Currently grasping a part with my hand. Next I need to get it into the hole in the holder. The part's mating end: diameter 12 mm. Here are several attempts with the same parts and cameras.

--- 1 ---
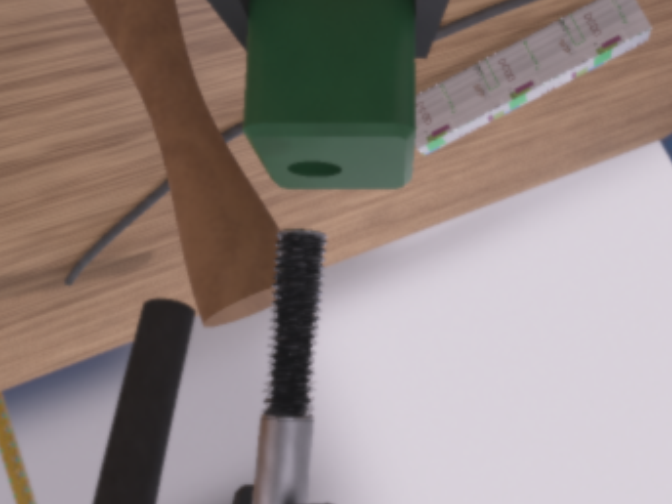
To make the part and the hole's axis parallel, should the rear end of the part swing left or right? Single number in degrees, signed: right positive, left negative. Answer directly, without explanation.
+3
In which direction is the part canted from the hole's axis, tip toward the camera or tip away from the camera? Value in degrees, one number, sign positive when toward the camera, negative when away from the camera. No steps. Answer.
+2
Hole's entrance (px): [314, 169]
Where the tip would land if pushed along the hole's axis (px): [304, 175]

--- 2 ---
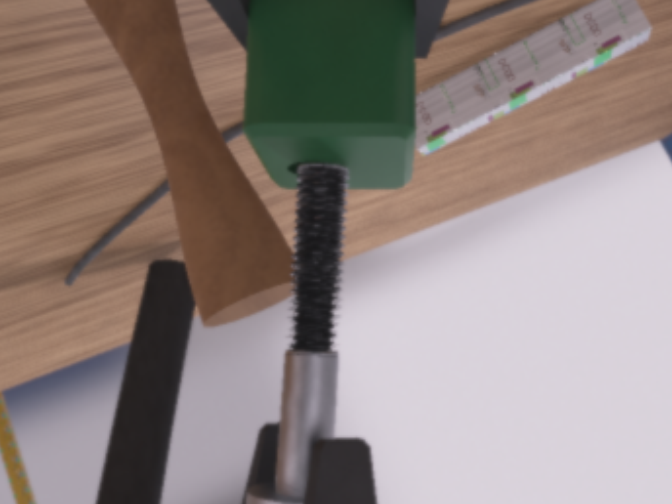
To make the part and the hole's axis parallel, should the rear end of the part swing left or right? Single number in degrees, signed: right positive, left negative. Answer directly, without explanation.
+2
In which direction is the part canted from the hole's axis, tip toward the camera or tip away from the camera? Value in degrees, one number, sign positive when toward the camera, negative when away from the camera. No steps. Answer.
+4
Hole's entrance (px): [314, 169]
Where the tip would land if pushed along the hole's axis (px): [323, 165]

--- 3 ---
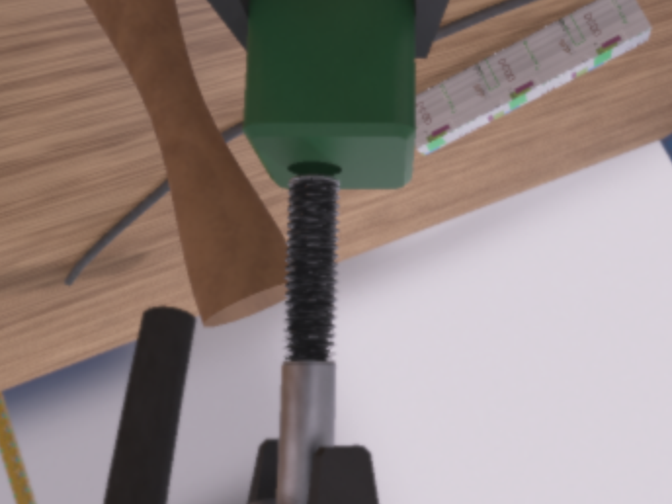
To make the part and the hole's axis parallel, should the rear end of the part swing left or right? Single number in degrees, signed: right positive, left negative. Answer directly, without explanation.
0
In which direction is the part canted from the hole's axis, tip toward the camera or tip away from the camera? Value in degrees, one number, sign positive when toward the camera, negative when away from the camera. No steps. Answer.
0
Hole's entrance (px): [314, 169]
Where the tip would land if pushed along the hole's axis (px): [314, 169]

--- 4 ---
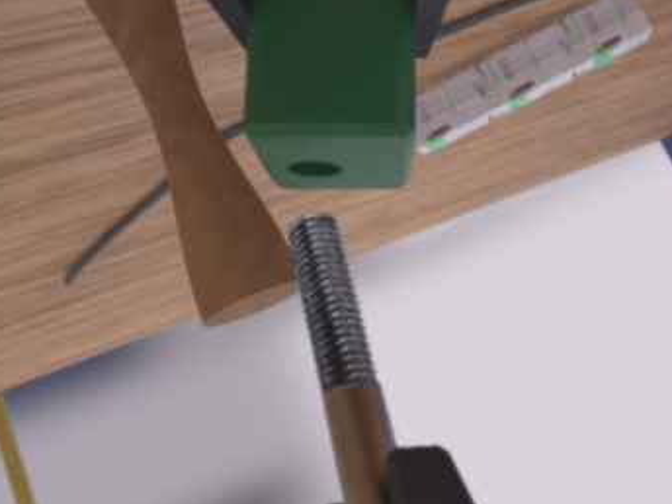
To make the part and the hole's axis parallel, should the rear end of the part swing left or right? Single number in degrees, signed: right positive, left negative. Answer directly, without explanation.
-12
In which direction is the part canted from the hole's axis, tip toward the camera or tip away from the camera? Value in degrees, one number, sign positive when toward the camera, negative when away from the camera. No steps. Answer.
-25
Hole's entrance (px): [314, 169]
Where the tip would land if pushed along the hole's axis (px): [314, 169]
